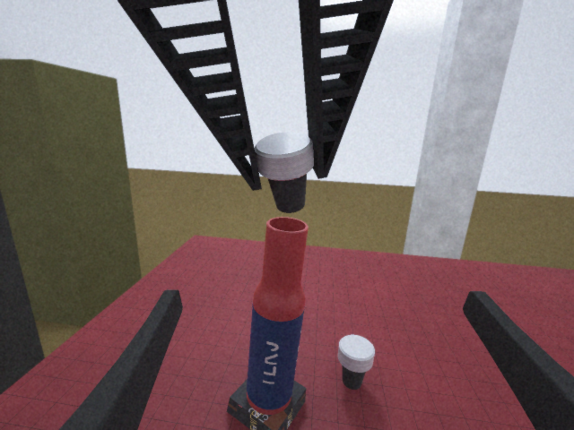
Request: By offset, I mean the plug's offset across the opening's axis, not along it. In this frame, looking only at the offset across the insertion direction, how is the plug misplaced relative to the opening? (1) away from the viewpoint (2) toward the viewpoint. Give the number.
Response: 2
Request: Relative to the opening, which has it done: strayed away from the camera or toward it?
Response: toward
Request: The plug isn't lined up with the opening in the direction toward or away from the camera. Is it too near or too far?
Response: Too near
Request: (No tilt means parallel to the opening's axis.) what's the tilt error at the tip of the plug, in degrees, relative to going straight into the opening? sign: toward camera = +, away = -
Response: -18°
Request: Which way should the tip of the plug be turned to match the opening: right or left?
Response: Left
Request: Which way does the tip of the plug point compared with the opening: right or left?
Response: Right
